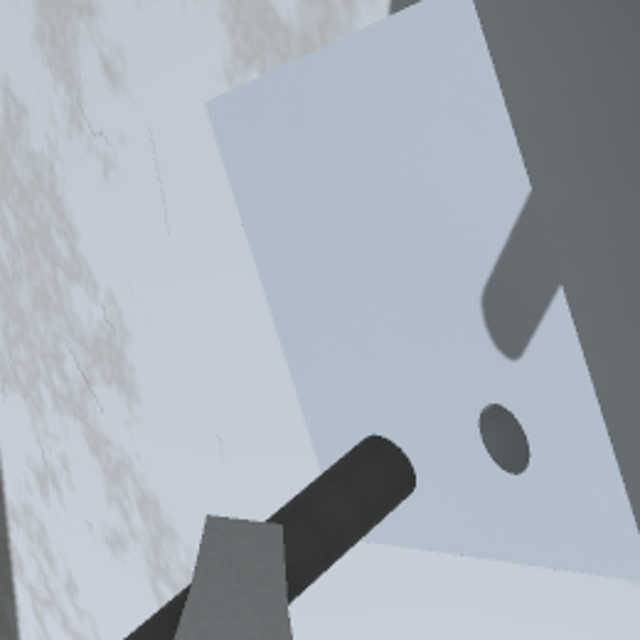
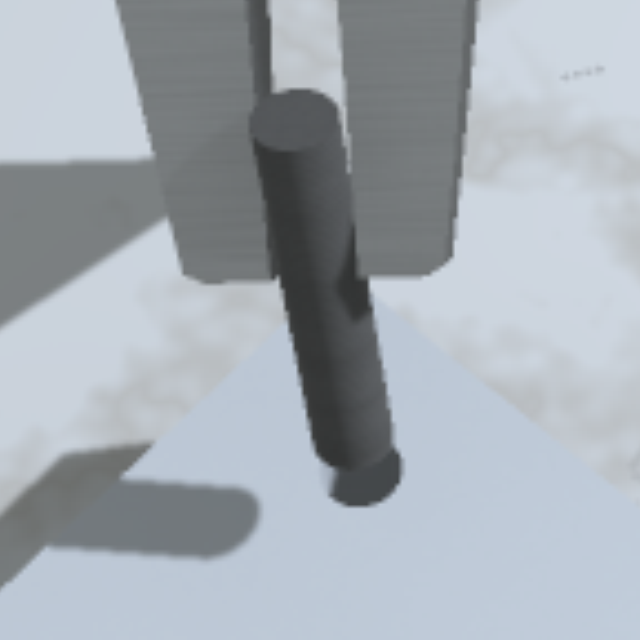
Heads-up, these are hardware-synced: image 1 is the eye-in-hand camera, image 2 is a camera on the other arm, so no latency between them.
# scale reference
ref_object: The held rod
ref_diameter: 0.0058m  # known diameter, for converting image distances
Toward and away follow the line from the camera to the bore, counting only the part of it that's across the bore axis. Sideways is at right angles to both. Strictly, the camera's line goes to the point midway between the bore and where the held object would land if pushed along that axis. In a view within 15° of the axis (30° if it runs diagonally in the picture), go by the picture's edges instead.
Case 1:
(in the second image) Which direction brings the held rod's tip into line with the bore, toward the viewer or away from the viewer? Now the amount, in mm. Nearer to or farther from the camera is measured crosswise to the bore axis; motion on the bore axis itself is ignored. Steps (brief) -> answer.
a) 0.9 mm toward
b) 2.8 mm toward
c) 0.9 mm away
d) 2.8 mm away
The second image: tip at (353, 439), bore at (360, 469)
The first image: tip at (387, 466), bore at (503, 439)
Let g be the gap along the axis, d the offset away from the second image's camera, and s the offset to the right in the second image
s ≈ 0.1 mm
In the second image it looks 2.2 mm out along the axis: 0.47 g + 0.88 d = 2.2
In the first image it looks 9.4 mm out along the axis: 0.83 g - 0.38 d + 0.41 s = 9.4
Solving: g = 10.0 mm, d = -2.8 mm
Answer: d

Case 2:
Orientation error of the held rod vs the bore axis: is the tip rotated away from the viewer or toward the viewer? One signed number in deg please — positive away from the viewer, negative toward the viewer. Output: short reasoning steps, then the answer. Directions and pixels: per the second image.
Tip at (353, 439)
20 mm back along its center line: (315, 233)
If it were straight, that would be at (313, 296)
The difference has a component of 65.7 px away from the viewer
At about 13.25 px/mm, that's 65.7 / 13.25 = 5.0 mm
Its back end leans asin(5.0 / 20) = 14° that way, so its tip points toward the viewer
Answer: -14

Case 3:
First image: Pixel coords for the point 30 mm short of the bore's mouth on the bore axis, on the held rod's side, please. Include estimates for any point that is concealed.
(192, 588)

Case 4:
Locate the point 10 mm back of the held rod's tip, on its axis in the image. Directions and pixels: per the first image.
(307, 536)

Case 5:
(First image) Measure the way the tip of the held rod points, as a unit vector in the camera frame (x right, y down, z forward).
[0.65, -0.41, 0.65]

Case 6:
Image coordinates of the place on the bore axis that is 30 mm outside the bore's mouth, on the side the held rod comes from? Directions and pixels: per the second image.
(301, 260)

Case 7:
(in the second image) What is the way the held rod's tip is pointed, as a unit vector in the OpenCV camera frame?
[0.04, 0.61, 0.79]

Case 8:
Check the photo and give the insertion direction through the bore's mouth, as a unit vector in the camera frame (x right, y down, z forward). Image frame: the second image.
[0.03, 0.38, 0.92]

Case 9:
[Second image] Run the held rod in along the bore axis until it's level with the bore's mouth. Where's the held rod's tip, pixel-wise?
(371, 502)

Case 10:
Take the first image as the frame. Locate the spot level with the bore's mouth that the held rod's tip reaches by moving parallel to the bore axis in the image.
(481, 422)

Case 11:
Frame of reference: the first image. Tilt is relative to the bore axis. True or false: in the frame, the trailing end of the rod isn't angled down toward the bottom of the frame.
False

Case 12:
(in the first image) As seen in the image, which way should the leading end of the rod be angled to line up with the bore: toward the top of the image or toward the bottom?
bottom

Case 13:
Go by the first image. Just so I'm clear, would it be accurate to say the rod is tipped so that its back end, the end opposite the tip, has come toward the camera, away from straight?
Yes

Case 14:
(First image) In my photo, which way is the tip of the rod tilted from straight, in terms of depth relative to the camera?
Away from the camera
